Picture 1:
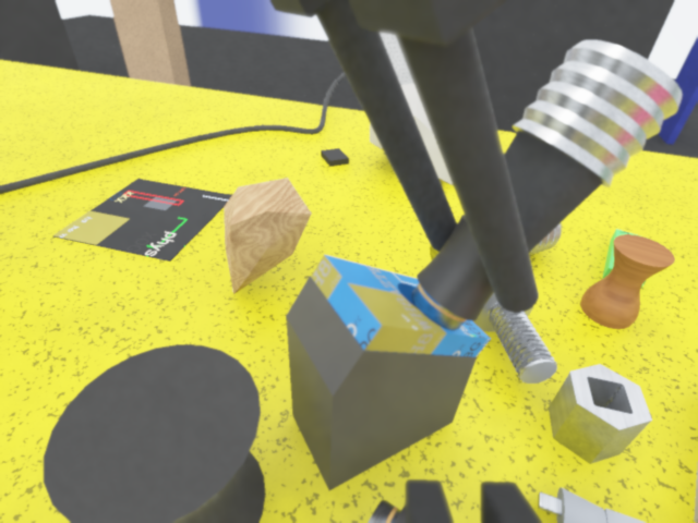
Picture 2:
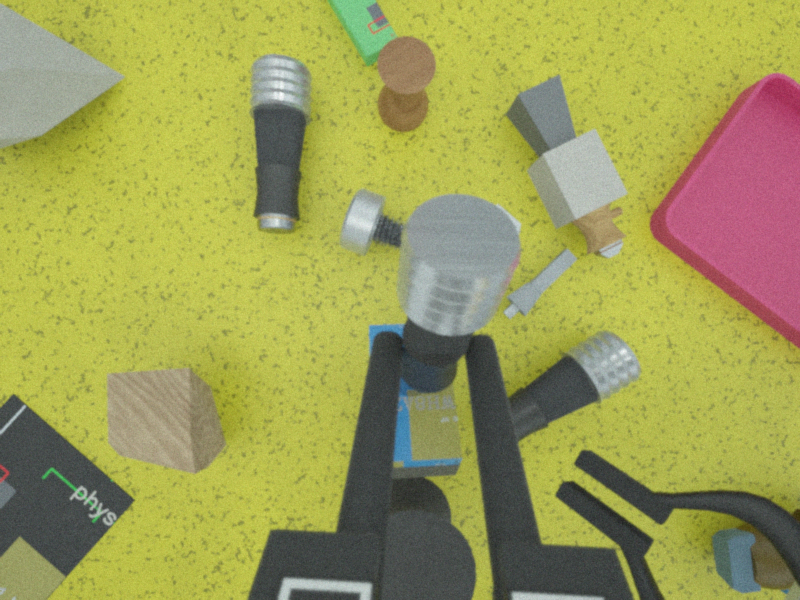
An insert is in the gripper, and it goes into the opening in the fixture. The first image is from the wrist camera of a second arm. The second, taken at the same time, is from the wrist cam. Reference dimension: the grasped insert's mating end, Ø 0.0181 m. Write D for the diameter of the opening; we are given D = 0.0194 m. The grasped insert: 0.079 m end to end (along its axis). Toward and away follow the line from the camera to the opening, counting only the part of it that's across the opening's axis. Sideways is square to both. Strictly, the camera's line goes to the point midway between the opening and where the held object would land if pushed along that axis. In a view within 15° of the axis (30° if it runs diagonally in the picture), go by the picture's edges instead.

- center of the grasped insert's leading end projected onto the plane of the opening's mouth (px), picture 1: [433, 312]

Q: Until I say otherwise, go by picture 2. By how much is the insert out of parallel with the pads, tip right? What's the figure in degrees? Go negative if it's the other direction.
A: -5

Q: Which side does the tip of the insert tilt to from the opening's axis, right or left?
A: left

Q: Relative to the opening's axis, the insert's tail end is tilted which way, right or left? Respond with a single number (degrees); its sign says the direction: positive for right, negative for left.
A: 3
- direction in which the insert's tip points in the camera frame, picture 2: [-0.06, 0.55, 0.83]

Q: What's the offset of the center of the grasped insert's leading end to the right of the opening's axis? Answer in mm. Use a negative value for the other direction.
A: 5.8

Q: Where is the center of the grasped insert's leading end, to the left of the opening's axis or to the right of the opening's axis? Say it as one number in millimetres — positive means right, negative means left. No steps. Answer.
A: 5.8
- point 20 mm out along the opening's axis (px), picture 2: [412, 348]
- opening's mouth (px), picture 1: [422, 301]
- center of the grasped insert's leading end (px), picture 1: [434, 311]
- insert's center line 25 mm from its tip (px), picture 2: [434, 341]
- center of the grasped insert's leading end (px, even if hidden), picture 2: [425, 372]
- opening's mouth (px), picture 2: [410, 372]
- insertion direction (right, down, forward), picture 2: [-0.01, 0.56, 0.83]
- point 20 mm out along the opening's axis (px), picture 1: [459, 250]
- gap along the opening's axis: 0.6 mm
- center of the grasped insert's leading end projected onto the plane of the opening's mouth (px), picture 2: [425, 372]

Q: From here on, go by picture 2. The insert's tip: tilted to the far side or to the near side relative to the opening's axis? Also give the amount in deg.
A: 0°
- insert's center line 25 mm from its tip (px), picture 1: [485, 247]
